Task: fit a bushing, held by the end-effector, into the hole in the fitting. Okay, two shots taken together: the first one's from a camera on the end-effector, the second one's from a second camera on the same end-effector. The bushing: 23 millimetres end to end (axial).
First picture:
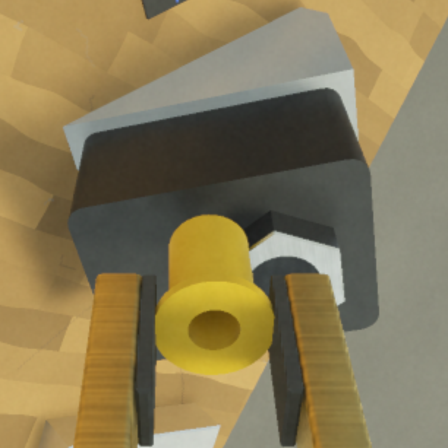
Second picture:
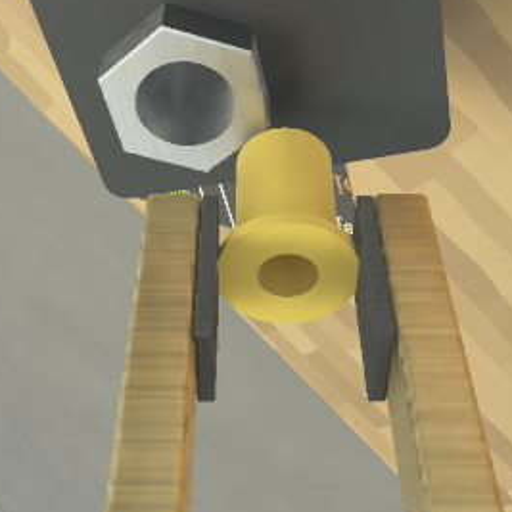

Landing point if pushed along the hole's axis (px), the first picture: [208, 244]
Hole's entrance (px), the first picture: [283, 286]
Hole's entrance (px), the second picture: [185, 105]
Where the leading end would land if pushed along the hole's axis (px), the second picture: [283, 160]
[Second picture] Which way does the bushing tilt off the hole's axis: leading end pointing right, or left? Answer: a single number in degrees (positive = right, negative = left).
0
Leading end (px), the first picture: [208, 248]
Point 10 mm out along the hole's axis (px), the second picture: [181, 145]
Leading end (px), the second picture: [284, 165]
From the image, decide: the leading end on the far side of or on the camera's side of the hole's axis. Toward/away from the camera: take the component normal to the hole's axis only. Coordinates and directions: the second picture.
Far side
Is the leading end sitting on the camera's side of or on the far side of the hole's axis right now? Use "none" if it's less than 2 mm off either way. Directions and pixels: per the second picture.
Far side
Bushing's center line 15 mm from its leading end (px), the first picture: [211, 298]
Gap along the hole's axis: 1 mm
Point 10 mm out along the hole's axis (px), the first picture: [289, 320]
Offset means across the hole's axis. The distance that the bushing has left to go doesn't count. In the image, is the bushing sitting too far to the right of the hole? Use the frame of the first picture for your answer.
No
